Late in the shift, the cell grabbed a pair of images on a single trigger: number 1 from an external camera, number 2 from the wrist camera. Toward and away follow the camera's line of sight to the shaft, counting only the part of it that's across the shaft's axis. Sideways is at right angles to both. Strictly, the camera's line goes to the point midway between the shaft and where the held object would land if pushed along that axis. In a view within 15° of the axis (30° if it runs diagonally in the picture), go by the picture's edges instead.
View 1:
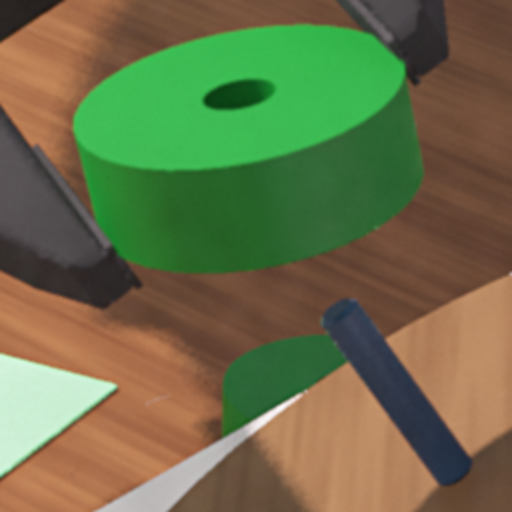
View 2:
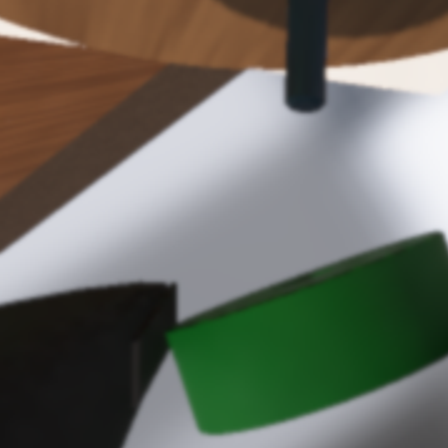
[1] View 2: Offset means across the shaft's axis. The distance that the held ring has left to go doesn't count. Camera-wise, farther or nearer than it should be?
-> Farther

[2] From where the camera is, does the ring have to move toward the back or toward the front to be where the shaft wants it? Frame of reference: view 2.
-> front

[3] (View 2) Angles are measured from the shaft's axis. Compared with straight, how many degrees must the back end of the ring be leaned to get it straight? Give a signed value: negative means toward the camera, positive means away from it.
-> -9.8°

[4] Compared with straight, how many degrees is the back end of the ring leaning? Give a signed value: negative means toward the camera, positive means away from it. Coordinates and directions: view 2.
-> +9.8°

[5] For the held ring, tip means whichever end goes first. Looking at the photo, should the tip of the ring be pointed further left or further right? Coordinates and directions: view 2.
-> It should be pointed further right.

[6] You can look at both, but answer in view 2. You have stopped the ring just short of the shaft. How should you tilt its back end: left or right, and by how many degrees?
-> Left, 21.4°

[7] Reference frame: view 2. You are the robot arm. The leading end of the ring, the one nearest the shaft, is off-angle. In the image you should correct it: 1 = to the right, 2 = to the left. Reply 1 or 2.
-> 1
